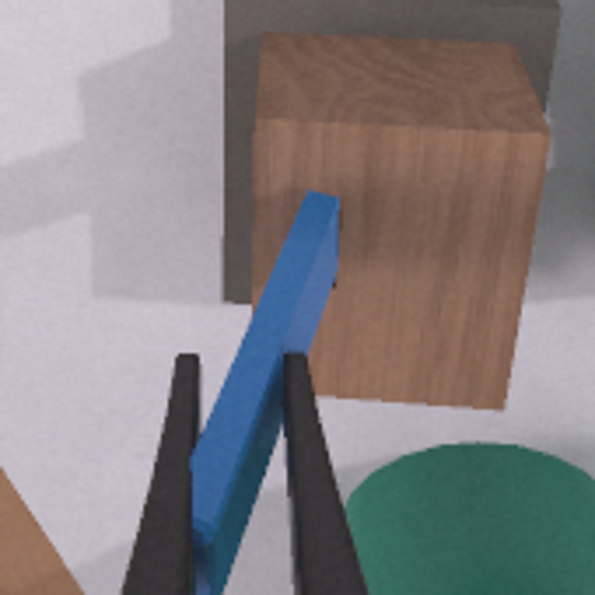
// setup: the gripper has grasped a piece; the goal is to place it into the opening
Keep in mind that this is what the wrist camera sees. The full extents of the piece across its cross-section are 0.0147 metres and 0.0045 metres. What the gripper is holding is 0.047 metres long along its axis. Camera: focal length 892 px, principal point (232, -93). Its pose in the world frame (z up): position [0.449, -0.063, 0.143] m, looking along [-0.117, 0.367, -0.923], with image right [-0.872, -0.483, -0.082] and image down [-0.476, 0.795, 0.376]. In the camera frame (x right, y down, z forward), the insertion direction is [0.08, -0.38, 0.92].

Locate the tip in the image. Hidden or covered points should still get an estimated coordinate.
(323, 228)
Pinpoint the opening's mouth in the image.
(321, 248)
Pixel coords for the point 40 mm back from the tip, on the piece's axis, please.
(219, 496)
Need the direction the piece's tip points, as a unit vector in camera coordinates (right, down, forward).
[0.37, -0.42, 0.83]
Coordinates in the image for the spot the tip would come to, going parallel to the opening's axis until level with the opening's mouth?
(323, 223)
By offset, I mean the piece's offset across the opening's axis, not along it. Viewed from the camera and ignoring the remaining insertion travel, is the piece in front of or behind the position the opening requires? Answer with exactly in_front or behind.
in_front
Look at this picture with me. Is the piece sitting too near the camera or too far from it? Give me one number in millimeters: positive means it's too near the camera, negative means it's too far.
+5 mm
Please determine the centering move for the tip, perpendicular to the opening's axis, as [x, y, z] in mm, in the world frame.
[-2.1, 4.2, 0.0]
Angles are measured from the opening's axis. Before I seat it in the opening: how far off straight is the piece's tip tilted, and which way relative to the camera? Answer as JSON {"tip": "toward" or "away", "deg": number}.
{"tip": "toward", "deg": 3.6}
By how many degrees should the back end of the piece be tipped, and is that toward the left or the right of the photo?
17.1°, toward the right.
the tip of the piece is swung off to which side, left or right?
right
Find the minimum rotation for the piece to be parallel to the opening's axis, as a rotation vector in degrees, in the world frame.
[12, -13, 0]
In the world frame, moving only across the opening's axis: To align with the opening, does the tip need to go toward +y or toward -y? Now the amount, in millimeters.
+y, 4 mm
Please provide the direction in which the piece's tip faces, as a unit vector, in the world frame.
[-0.22, -0.21, -0.95]
